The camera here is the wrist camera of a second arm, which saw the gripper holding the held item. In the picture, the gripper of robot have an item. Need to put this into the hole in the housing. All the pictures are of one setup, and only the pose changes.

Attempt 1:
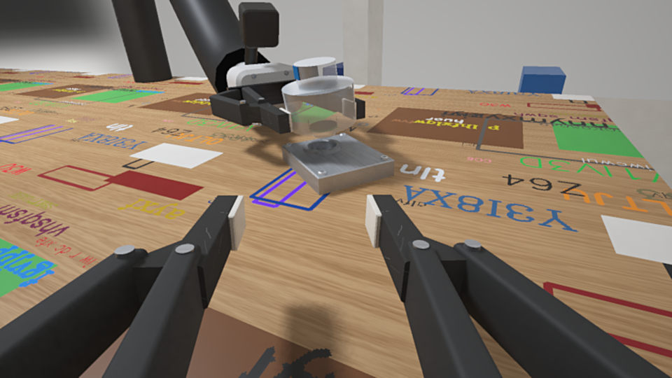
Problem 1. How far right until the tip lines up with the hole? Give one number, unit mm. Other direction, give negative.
-2.4
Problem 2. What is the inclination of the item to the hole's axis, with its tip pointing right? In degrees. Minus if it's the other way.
4
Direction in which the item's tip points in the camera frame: [0.11, 0.85, 0.52]

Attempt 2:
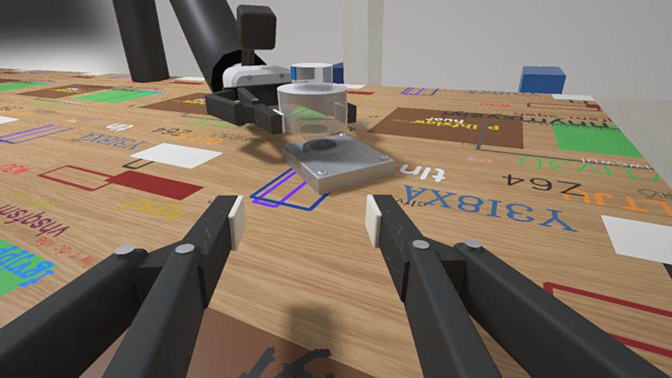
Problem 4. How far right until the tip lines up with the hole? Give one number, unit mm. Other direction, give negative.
6.0
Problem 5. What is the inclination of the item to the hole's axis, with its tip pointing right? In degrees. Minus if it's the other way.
-2
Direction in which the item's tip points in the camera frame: [0.00, 0.90, 0.44]

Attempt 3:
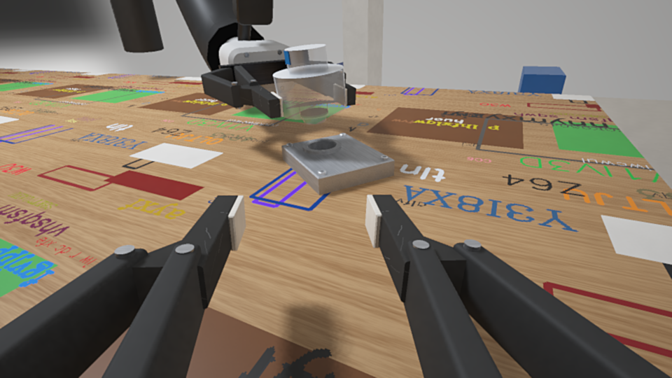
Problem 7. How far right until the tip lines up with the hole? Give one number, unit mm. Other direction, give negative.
4.2
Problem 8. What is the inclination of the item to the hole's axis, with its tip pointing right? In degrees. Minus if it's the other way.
4
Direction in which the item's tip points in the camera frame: [0.10, 0.87, 0.48]

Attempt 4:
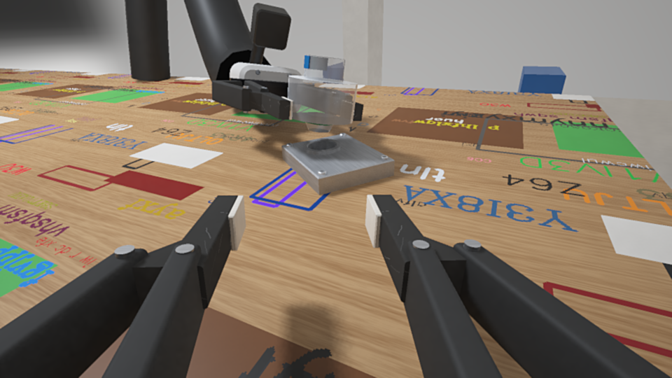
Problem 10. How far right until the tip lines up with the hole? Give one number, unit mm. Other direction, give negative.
1.9
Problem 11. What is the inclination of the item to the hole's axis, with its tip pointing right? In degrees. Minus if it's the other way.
-9
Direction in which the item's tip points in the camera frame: [-0.11, 0.93, 0.35]

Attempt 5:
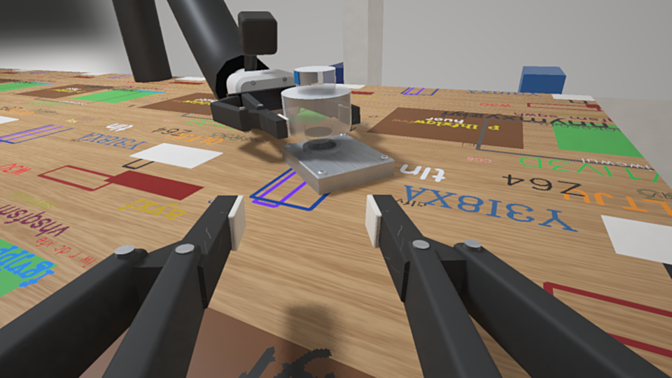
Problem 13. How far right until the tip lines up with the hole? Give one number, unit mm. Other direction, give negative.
2.2
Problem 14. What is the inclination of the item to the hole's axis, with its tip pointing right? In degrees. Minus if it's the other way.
0
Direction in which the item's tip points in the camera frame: [0.03, 0.89, 0.46]

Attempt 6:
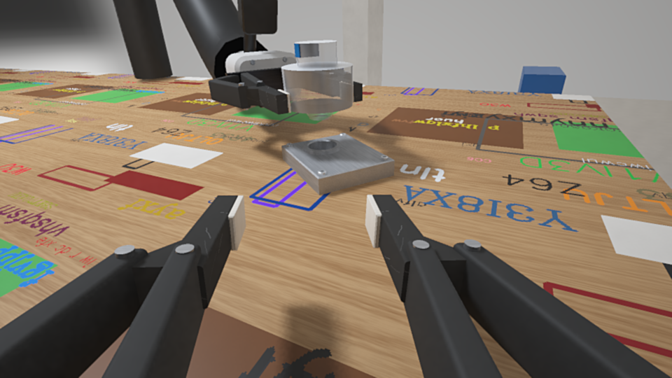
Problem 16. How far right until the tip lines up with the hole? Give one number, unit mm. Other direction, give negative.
0.0
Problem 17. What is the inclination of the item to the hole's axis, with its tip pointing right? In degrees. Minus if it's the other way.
0
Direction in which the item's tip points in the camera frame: [0.04, 0.89, 0.45]

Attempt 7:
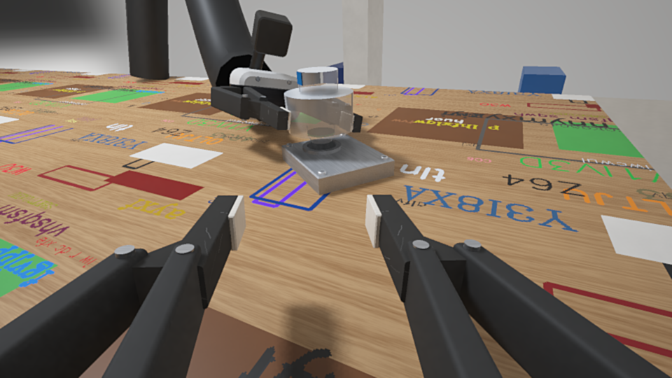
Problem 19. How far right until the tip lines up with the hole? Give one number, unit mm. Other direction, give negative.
0.1
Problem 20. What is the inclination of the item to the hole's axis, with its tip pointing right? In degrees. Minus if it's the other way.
0
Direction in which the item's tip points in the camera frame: [0.04, 0.89, 0.45]

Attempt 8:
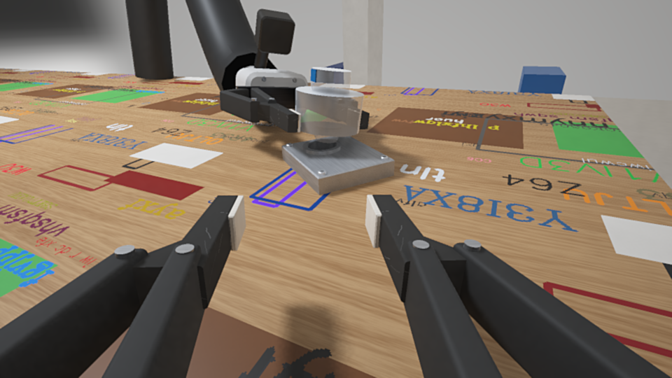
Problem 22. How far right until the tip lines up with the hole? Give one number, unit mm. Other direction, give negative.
-3.8
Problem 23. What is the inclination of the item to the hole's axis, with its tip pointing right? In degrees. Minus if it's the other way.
-7
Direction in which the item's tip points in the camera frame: [-0.09, 0.91, 0.40]
